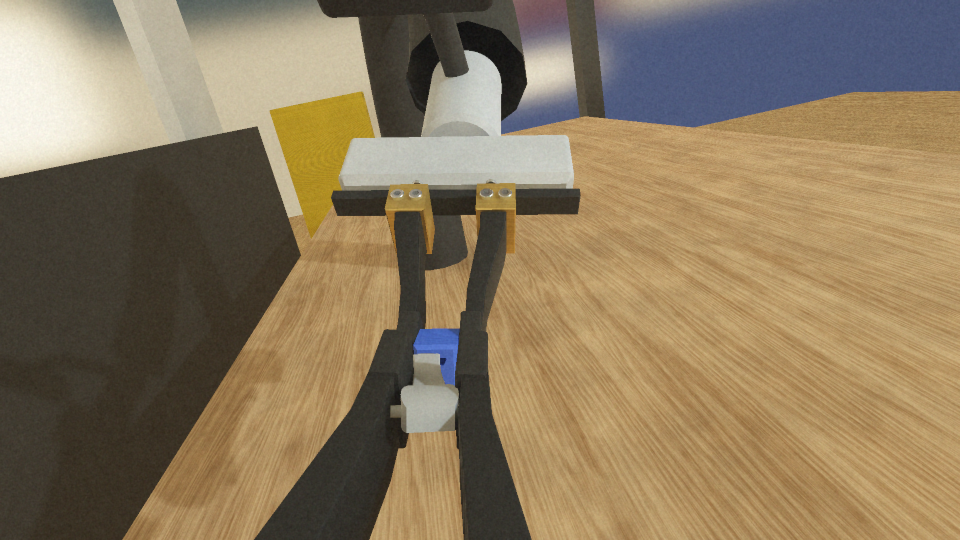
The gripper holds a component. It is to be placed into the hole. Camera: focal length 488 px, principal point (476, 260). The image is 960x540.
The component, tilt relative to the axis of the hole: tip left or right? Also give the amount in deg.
left, 6°
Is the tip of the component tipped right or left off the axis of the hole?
left
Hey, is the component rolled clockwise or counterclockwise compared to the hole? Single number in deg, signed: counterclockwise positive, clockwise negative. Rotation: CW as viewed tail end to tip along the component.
-2
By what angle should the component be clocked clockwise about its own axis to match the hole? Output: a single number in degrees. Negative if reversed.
-2
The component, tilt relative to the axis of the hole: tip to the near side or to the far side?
far side
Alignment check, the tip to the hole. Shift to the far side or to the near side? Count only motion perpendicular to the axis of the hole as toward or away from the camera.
far side
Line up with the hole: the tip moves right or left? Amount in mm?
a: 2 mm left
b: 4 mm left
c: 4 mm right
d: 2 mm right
c
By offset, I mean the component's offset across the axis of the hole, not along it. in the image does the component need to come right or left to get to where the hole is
right
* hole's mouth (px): (437, 361)
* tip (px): (425, 355)
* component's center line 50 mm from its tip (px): (429, 407)
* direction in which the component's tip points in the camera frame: [-0.12, -0.04, 0.99]
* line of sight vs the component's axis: 13°
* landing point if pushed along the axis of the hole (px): (426, 354)
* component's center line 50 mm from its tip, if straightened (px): (396, 446)
